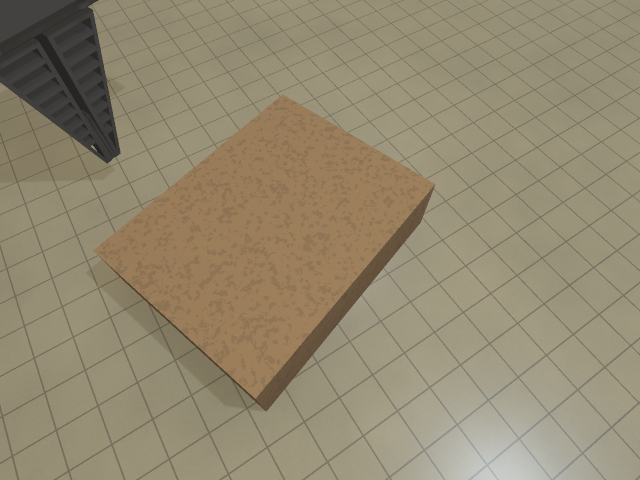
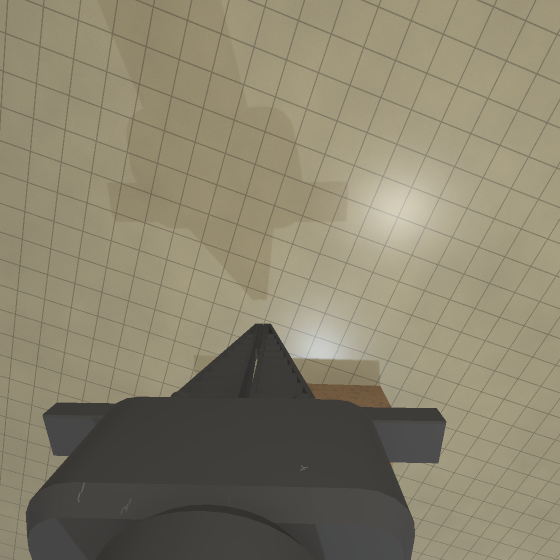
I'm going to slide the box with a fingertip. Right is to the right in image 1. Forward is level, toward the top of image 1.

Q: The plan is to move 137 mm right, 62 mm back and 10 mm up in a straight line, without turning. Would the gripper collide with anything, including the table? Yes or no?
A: Yes
